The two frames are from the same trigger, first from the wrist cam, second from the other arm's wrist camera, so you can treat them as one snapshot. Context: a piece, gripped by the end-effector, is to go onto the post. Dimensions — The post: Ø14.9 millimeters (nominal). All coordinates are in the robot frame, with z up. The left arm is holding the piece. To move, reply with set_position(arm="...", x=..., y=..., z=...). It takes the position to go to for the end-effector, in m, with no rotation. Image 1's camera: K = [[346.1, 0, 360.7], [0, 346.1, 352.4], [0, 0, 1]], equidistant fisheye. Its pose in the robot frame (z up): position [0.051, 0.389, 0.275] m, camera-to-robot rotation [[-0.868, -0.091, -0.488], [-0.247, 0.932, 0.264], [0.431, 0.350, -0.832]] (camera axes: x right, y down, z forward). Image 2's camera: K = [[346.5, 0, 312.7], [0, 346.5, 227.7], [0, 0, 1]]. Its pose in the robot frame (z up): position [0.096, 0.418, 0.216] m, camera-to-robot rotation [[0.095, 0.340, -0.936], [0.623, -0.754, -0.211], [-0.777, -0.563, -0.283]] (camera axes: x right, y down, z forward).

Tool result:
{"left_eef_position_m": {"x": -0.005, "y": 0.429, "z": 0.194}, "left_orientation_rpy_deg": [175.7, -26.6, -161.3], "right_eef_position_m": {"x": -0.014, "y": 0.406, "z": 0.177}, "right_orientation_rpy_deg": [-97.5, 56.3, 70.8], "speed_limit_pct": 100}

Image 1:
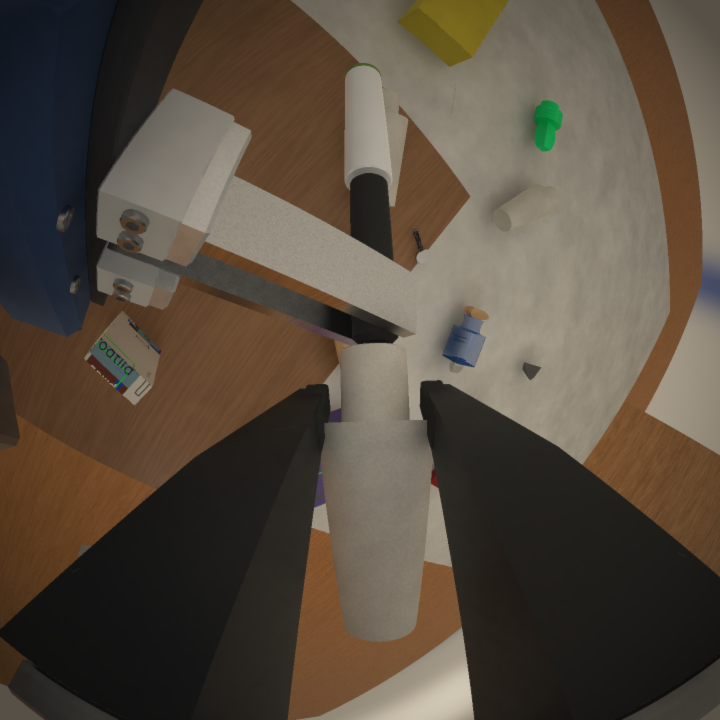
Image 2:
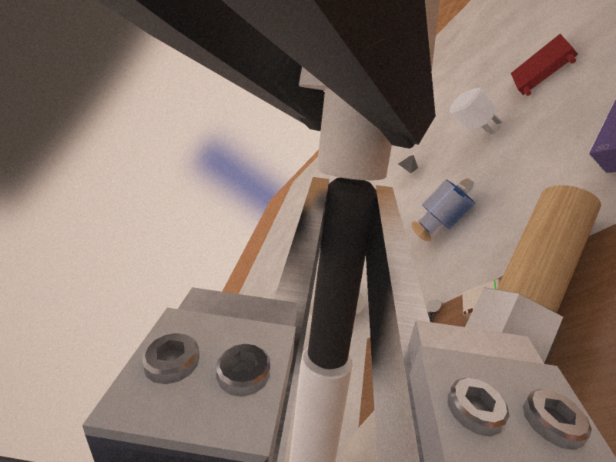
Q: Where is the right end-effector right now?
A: {"x": -0.014, "y": 0.406, "z": 0.177}
